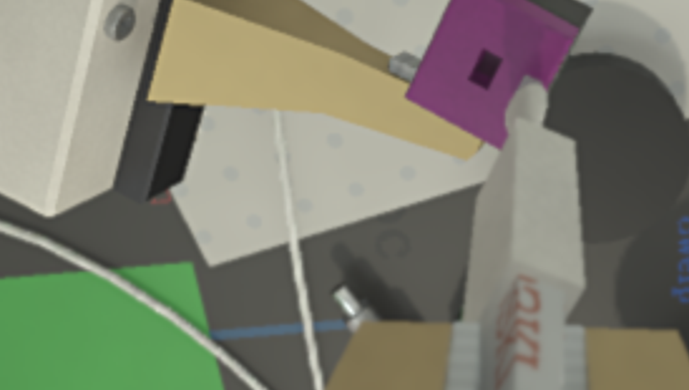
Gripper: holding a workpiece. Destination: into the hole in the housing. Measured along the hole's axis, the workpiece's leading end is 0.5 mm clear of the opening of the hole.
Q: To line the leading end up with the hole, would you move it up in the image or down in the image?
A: up

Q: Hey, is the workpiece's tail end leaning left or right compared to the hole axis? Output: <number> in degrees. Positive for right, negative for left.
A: 9.5

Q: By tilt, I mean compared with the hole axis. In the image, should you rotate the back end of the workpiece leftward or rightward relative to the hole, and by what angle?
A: Leftward, 9.5°

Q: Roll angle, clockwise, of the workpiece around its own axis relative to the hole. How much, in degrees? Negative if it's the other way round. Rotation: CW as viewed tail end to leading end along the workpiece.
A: -1.2

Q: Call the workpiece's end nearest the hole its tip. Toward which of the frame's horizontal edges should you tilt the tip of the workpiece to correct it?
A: Toward the bottom edge

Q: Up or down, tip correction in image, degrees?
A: Down 9.6°

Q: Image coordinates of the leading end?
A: [526, 91]

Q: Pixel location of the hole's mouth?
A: [485, 69]

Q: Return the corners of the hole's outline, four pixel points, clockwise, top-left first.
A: [483, 47], [503, 59], [487, 90], [467, 79]

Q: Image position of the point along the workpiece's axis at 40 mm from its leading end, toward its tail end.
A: [521, 288]

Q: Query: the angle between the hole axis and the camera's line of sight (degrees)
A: 18.1 degrees

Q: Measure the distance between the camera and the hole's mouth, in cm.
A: 11.4 cm

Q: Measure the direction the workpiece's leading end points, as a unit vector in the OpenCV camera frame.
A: [0.02, -0.49, 0.87]

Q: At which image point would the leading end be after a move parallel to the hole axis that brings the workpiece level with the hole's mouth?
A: [527, 90]
